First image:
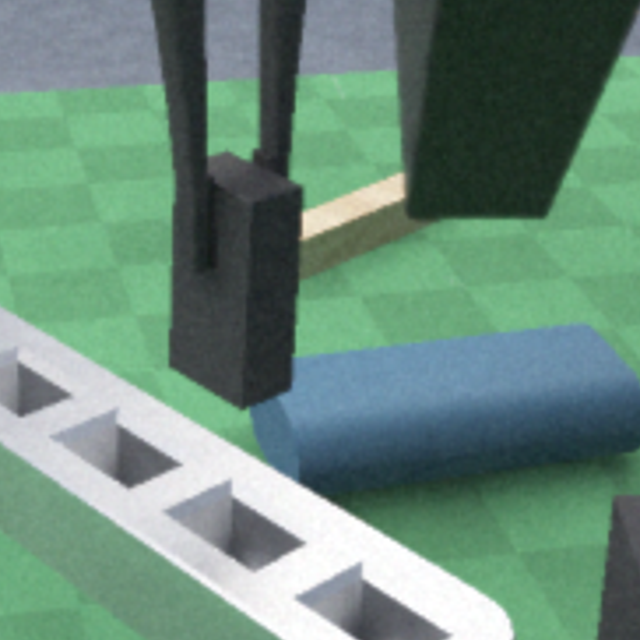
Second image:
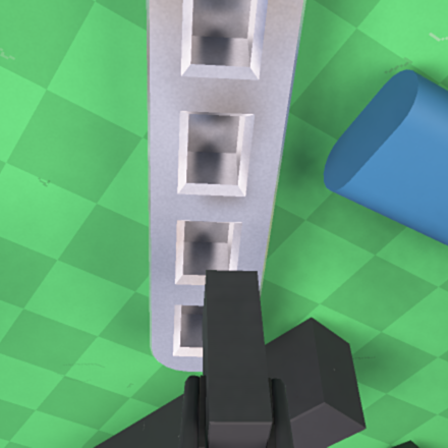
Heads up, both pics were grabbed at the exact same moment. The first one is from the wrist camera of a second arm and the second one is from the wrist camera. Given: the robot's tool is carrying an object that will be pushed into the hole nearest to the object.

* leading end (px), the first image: [229, 379]
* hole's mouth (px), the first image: [242, 523]
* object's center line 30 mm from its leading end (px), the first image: [236, 223]
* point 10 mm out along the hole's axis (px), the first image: [243, 474]
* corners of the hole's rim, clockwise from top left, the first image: [176, 511], [231, 485], [310, 534], [254, 563]
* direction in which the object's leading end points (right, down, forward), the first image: [-0.05, 0.91, 0.40]
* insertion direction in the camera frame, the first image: [-0.02, 0.92, 0.40]
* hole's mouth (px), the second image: [207, 254]
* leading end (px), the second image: [228, 296]
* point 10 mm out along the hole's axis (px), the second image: [207, 281]
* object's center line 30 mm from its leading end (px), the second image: [234, 408]
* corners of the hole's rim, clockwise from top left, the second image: [184, 226], [234, 227], [228, 281], [182, 279]
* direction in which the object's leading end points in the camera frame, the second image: [-0.03, -0.67, 0.74]
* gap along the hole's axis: 23.1 mm
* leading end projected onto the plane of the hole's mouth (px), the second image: [226, 231]
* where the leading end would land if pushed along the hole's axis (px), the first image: [228, 492]
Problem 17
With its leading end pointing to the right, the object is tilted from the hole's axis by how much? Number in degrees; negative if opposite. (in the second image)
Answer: -1
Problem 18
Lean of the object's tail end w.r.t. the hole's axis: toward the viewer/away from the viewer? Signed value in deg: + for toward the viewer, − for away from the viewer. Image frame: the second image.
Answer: -1
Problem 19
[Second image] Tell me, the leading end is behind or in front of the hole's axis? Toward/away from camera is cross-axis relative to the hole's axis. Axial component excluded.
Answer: in front
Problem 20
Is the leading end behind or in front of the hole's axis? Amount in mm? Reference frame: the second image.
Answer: in front, 8.8 mm
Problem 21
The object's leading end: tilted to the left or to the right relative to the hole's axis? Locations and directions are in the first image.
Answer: left
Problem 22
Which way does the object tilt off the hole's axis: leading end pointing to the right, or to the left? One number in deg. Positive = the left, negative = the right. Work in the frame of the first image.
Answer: 2
